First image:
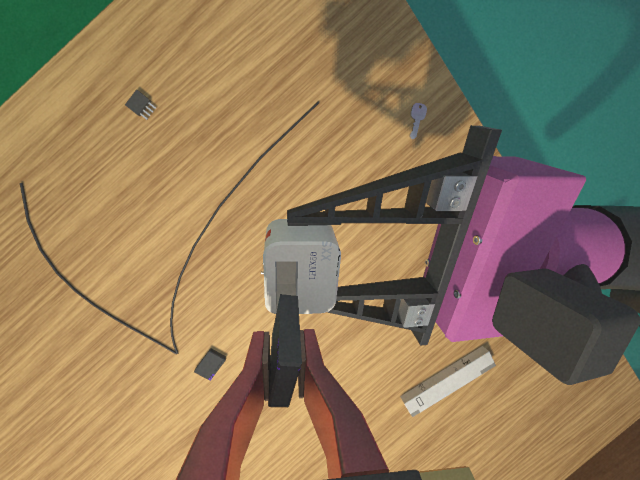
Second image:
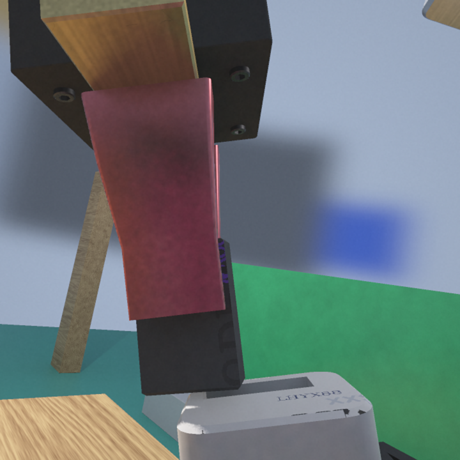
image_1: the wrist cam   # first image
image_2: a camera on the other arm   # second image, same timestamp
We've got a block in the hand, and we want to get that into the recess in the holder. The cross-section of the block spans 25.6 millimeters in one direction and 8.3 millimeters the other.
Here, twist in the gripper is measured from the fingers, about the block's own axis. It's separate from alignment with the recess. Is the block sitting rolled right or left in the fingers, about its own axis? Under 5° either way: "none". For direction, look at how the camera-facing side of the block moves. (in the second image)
left
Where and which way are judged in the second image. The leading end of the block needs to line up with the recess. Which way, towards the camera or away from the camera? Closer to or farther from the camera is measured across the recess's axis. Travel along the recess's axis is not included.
towards
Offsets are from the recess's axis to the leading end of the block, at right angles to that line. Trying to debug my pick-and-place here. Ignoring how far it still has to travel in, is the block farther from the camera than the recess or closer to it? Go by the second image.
Farther
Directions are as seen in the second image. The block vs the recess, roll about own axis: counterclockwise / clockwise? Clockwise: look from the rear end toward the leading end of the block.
clockwise
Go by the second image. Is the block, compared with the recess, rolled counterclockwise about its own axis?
no
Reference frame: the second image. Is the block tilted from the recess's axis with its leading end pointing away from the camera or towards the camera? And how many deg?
0°
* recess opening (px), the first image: [286, 286]
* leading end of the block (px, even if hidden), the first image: [284, 314]
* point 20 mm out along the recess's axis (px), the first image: [287, 317]
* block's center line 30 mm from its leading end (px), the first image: [284, 369]
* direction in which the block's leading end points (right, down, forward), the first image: [-0.11, -0.48, 0.87]
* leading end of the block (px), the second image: [194, 389]
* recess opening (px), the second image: [257, 387]
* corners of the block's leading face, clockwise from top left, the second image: [146, 395], [155, 388], [241, 382], [238, 389]
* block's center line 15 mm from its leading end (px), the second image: [188, 329]
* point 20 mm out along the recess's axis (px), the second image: [247, 307]
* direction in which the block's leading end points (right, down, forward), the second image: [0.12, 0.98, -0.15]
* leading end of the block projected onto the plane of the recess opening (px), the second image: [195, 393]
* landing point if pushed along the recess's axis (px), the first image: [284, 312]
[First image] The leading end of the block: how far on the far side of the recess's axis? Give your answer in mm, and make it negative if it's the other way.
16
